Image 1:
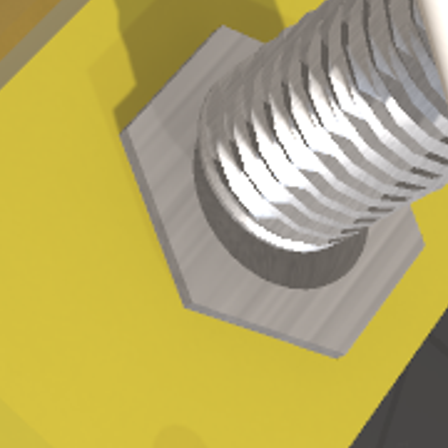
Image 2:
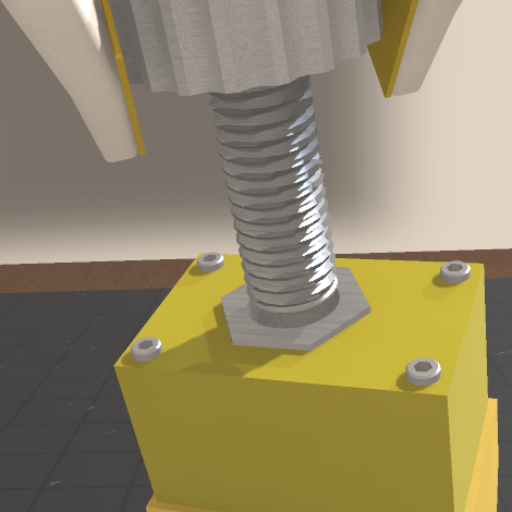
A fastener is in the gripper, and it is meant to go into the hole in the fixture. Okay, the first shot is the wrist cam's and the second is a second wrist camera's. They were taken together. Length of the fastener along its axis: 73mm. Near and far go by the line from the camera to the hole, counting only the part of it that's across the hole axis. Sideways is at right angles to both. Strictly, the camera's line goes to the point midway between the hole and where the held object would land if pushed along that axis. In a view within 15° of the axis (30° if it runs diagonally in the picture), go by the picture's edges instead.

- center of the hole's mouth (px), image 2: (293, 301)

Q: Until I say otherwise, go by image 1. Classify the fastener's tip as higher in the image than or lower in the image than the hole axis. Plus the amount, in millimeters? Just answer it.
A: 3 mm higher

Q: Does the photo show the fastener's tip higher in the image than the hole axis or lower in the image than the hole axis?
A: higher
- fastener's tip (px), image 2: (293, 289)
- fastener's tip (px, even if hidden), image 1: (280, 159)
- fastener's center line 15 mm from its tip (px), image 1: (369, 105)

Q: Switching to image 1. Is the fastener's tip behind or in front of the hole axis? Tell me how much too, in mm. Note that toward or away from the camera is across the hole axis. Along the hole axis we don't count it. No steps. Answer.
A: 3 mm in front

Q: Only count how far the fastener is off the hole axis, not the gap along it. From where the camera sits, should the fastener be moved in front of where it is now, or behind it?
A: behind
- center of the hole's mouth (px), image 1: (284, 190)
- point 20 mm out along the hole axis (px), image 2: (279, 221)

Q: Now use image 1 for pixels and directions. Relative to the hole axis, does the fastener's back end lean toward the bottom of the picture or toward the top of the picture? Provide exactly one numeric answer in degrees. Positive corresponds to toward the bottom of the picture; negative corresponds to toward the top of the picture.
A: 0.0
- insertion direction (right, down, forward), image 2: [0.15, 0.83, 0.54]
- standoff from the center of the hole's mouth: 5 mm
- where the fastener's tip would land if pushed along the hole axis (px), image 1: (252, 177)
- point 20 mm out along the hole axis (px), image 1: (400, 120)
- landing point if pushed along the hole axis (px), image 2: (296, 310)
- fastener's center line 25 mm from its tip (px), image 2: (275, 184)
